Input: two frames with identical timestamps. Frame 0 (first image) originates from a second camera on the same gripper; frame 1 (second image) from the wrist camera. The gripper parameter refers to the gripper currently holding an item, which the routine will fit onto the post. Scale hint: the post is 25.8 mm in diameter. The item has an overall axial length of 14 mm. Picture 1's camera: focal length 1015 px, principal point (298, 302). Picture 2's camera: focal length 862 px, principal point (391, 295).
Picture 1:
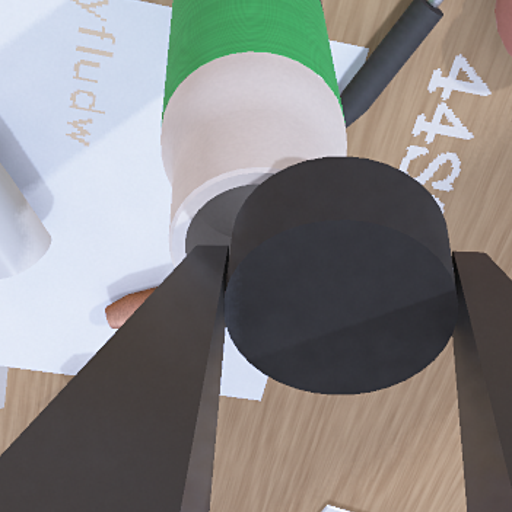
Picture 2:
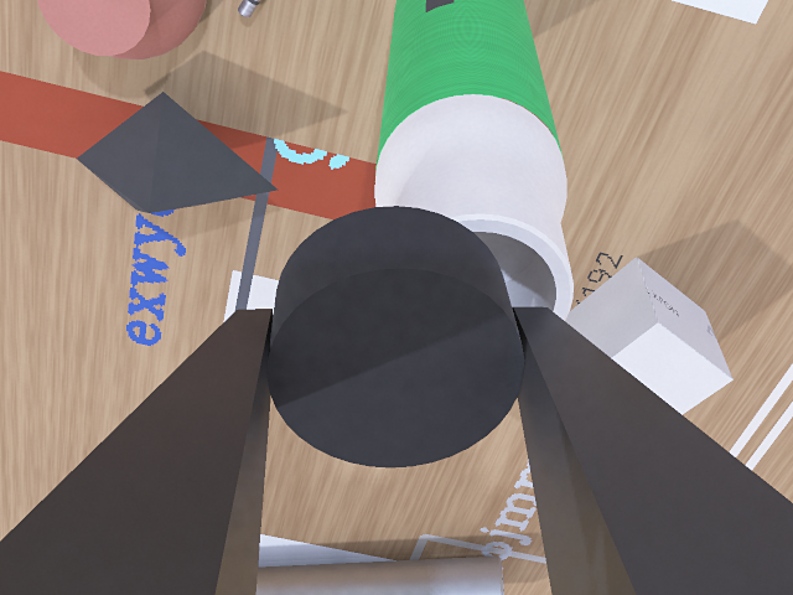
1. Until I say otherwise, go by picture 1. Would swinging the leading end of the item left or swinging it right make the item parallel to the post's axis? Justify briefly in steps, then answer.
Leading end at (339, 246)
10 mm back along its center line: (340, 292)
If it were straight, that would be at (346, 289)
The difference has a component of 6.5 px left
At about 7.46 px/mm, that's 6.5 / 7.46 = 0.9 mm
Its rear end leans asin(0.9 / 10) = 5° that way, so its leading end points right
Answer: Left

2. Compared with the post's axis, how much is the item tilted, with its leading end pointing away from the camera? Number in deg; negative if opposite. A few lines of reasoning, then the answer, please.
If it were straight, the item would be seen about 36° from end-on
It's seen about 38° from end-on
Its rear end leans 38 - 36 = 2° away from the camera, so its leading end points towards the camera
Answer: -2
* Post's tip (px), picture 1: (259, 246)
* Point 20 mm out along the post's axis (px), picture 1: (263, 338)
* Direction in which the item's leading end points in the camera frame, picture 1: [0.02, -0.66, 0.75]
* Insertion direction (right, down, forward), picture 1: [-0.06, -0.63, 0.78]
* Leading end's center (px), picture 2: (391, 306)
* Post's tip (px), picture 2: (476, 298)
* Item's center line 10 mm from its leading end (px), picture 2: (394, 353)
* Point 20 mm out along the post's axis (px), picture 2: (483, 402)
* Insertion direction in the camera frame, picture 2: [0.04, -0.60, 0.80]
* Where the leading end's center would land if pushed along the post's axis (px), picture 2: (391, 299)
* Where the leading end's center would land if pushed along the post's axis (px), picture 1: (338, 240)

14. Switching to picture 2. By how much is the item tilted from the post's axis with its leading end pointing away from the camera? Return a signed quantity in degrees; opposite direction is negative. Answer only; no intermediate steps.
2

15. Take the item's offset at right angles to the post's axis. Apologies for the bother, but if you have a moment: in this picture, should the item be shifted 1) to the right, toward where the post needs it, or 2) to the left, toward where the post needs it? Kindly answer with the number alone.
1
